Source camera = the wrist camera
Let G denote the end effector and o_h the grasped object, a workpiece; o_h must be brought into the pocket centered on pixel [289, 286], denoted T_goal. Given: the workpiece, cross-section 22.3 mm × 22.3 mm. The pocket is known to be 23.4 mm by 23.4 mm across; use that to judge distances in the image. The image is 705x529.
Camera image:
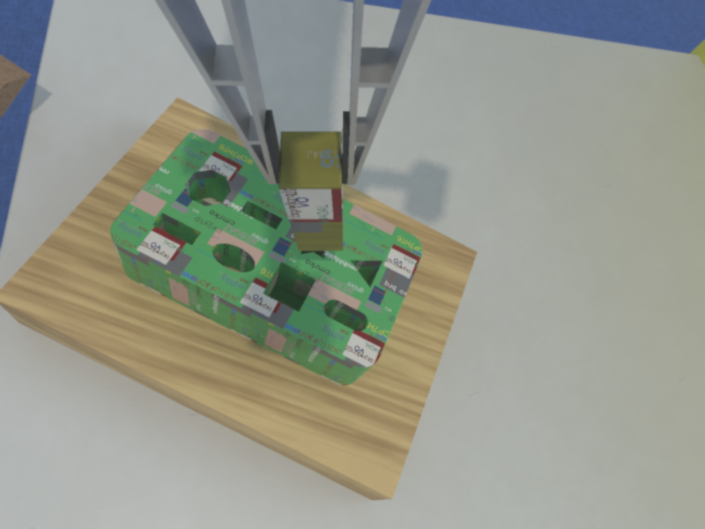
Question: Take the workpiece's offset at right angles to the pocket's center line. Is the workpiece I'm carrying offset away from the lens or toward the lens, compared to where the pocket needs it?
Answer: It's offset away from the lens.
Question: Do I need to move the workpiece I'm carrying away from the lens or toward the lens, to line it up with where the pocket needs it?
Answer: I need to move it toward the lens.
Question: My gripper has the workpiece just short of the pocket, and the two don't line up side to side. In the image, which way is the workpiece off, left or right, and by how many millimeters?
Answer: Right, 6 mm
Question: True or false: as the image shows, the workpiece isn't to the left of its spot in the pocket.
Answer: True
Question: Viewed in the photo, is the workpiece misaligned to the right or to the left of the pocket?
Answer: Right
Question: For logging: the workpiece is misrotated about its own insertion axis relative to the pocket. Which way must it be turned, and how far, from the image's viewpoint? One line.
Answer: clockwise 25 degrees
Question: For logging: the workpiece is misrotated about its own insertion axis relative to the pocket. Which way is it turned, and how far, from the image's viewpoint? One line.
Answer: counterclockwise 25 degrees
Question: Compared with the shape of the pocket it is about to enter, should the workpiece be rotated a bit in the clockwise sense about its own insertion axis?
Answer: Yes
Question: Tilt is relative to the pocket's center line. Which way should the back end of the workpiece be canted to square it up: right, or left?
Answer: It should be canted right.
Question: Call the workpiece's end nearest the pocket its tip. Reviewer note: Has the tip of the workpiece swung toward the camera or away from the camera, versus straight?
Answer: The tip has swung 14° away from the camera.
